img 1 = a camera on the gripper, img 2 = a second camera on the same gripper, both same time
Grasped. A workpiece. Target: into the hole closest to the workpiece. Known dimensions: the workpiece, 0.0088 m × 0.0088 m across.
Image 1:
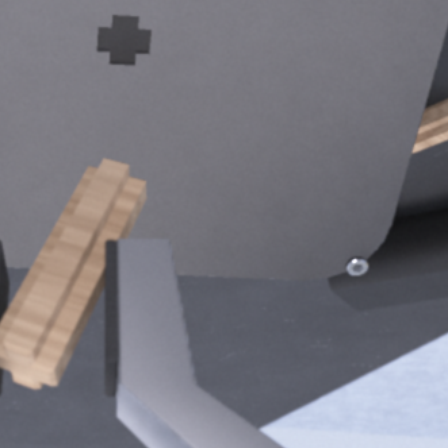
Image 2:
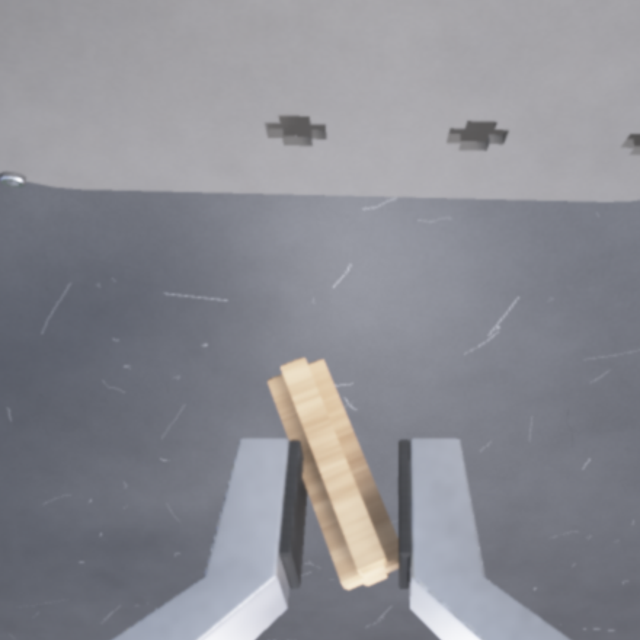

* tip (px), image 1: [118, 179]
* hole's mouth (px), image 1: [124, 40]
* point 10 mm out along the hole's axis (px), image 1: [125, 62]
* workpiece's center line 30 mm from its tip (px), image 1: [27, 355]
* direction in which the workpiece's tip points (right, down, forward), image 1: [0.38, -0.66, 0.65]
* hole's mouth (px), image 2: [296, 131]
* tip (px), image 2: [296, 373]
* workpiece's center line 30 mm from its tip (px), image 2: [370, 561]
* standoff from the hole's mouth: 42.2 mm
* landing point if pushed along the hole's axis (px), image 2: [304, 118]
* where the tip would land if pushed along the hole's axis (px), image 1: [114, 61]
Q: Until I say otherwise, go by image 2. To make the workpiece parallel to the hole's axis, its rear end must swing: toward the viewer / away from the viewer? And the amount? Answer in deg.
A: away, 20 degrees
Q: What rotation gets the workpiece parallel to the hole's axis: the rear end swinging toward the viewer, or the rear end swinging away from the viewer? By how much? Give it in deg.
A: away, 20 degrees
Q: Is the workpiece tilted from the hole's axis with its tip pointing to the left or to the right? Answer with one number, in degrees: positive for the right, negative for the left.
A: -20
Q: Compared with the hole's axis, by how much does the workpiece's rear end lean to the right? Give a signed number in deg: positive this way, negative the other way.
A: 20
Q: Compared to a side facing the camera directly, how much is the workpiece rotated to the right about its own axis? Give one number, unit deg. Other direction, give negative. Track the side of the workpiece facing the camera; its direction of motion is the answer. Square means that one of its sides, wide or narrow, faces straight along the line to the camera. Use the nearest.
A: 1
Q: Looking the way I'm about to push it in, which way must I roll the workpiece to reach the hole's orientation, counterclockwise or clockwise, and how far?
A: Clockwise, 3°.
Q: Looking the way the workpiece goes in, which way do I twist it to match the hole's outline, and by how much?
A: Clockwise, 3°
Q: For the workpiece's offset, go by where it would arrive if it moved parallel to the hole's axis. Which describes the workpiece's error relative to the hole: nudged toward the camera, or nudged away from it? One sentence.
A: It's nudged toward the camera.
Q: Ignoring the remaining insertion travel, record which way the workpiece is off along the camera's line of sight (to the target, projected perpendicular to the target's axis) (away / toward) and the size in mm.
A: Toward, 4.4 mm
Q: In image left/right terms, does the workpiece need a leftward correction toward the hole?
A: Yes
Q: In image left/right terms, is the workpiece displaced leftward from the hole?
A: No
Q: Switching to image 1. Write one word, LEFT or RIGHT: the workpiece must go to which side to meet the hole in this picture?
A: RIGHT
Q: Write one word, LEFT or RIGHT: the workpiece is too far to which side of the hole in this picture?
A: LEFT
